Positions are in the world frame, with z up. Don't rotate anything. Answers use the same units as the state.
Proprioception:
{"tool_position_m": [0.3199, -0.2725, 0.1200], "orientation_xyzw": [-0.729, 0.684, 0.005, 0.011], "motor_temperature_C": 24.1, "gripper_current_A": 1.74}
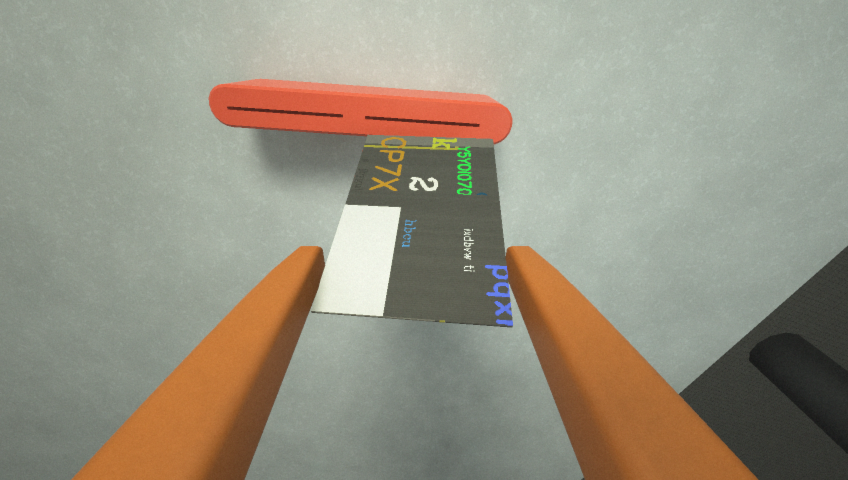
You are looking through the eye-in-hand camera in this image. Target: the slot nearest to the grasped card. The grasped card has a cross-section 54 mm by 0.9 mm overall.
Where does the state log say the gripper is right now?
[0.3199, -0.2725, 0.1200]

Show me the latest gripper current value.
1.74 A
